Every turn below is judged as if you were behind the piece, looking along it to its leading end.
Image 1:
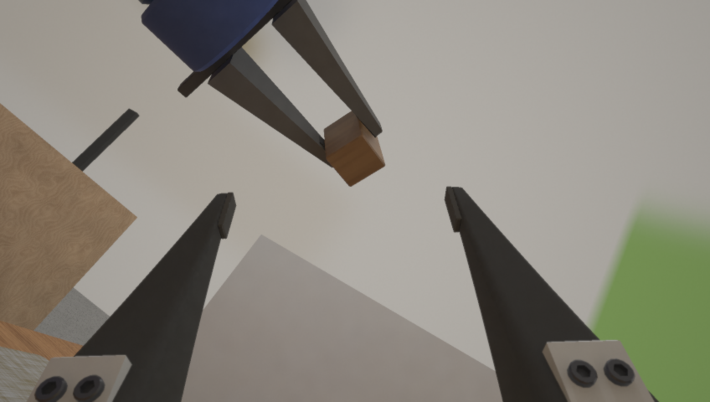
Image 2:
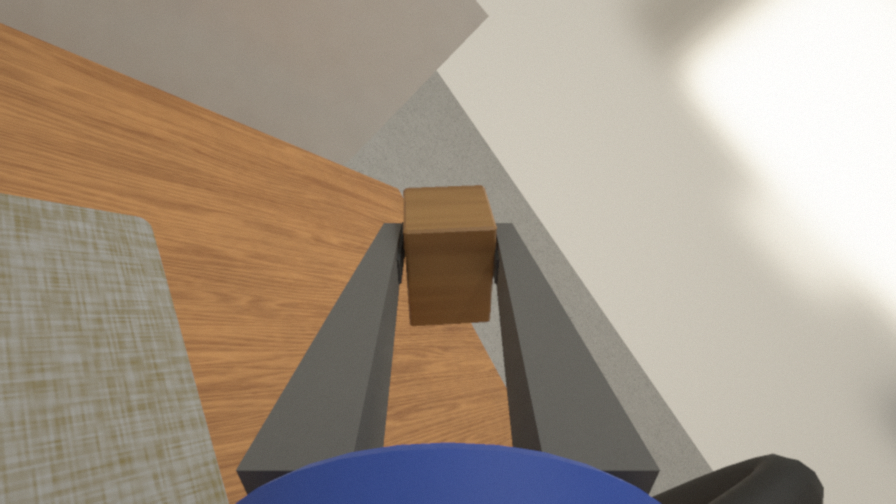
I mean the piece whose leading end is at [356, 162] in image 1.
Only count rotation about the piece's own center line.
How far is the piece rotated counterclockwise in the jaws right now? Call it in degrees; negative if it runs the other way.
5
